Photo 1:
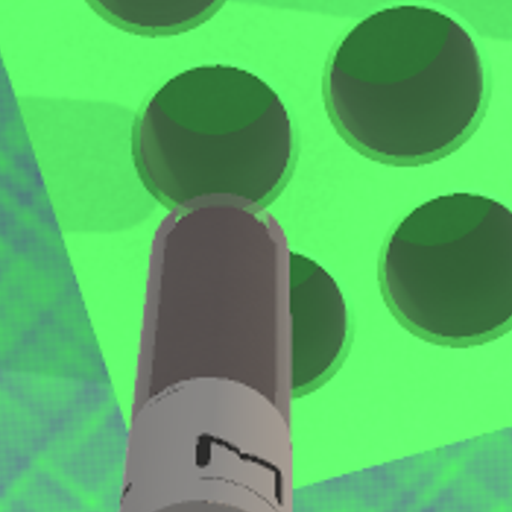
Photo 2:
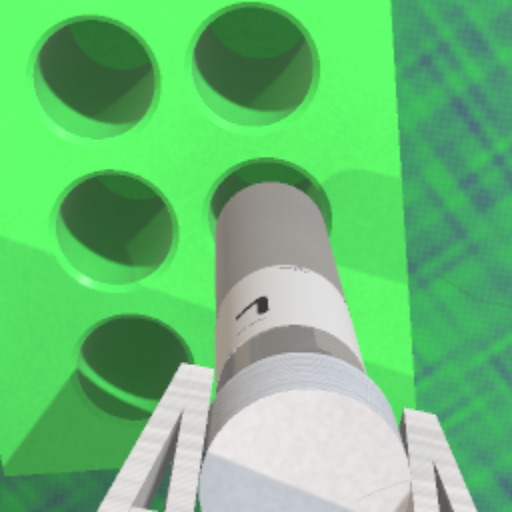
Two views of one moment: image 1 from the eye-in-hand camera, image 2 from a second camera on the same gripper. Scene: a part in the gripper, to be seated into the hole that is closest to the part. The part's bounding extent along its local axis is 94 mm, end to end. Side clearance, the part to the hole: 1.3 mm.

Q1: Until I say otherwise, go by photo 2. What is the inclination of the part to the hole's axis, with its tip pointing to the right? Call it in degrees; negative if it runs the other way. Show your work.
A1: Tip at x=270, y=234
50 mm back along its center line: x=284, y=340
If it were straight, that would be at x=261, y=388
The difference has a component of 20.2 px to the right
At about 9.31 px/mm, that's 20.2 / 9.31 = 2.2 mm
Its tail end leans asin(2.2 / 50) = 3° that way, so its tip points to the left
So: -3
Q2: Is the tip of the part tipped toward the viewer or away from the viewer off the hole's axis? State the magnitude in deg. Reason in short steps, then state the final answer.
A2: If it were straight, the part would be seen about 19° from end-on
It's seen about 13° from end-on
Its tail end leans 19 - 13 = 6° toward the viewer, so its tip points away from the viewer
So: 6° away
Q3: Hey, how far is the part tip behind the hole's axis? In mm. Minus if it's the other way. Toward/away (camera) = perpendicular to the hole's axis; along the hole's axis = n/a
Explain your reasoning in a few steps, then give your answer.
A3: Photo 2: tip at x=270, y=234, hole at x=266, y=220
Photo 1: tip at x=220, y=254, hole at x=215, y=141
Let g be the gap along the axis, d the offset away from photo 2's camera, and s the offset to the right in photo 2
s ≈ 0.6 mm
In photo 2 it looks 1.9 mm out along the axis: 0.32 g + 0.95 d = 1.9
In photo 1 it looks 12.0 mm out along the axis: 0.22 g - 0.97 d + 0.13 s = 12.0
Solving: g = 25.4 mm, d = -6.5 mm
So: -6.5
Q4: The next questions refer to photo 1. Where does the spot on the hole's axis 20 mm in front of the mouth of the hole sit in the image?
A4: x=216, y=183
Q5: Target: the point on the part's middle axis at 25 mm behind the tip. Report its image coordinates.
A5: x=214, y=352
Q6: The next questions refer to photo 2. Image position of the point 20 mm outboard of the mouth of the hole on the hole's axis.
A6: x=263, y=267
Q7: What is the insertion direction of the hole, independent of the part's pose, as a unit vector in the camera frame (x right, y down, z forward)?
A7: [0.00, -0.42, 0.91]
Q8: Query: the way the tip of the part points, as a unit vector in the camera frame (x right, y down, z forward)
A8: [-0.05, -0.32, 0.95]
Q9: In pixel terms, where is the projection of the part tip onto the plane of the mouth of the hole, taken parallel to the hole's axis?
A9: x=273, y=178
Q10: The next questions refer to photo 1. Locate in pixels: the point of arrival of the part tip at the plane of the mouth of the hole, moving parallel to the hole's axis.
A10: x=218, y=197
